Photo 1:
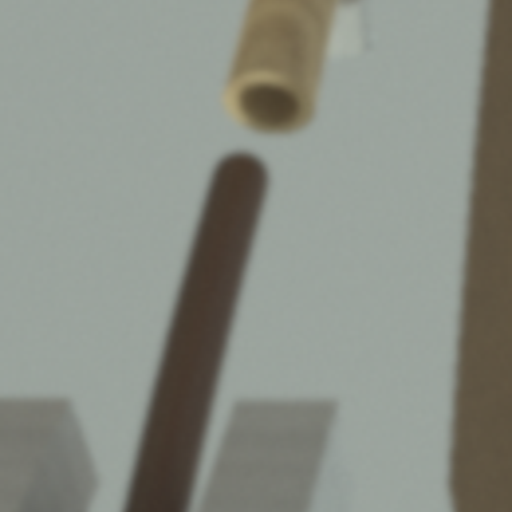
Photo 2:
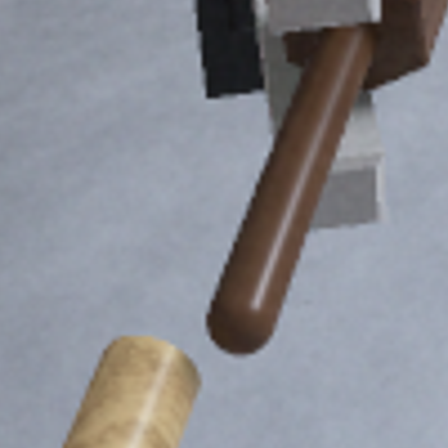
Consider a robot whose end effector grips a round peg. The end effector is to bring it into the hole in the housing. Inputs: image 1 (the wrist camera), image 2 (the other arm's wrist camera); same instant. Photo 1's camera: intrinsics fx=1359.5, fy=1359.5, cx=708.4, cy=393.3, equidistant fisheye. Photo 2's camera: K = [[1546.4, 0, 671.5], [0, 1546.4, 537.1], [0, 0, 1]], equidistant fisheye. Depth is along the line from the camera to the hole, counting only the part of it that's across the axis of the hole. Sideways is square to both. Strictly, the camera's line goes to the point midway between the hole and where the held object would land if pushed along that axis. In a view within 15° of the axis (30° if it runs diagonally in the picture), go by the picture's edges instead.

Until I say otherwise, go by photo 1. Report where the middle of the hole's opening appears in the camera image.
[268, 104]

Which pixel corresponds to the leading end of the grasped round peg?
[246, 157]

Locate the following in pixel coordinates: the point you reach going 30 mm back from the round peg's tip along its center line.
[167, 463]

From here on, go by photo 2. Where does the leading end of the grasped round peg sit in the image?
[231, 347]

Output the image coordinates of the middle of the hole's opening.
[151, 372]

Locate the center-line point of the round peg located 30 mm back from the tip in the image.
[328, 87]

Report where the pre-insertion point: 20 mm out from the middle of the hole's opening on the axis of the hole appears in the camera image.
[222, 201]

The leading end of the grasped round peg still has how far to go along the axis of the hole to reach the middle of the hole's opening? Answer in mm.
0.2 mm

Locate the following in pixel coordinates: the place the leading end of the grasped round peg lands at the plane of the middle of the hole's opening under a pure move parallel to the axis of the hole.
[231, 348]

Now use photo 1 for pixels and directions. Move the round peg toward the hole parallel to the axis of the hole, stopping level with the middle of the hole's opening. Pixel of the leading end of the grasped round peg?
[247, 156]

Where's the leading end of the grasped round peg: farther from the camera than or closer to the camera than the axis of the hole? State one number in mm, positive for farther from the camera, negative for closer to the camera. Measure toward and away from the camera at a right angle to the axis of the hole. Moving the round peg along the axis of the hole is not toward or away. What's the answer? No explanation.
7.8

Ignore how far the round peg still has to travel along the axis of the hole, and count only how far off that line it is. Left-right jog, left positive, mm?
-0.8 mm

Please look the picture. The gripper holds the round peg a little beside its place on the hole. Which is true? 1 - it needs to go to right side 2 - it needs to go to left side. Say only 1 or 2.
1

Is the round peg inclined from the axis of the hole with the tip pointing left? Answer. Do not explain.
no

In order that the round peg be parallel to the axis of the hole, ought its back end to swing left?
no

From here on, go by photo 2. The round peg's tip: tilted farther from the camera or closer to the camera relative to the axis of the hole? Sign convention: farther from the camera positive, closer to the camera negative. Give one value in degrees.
3
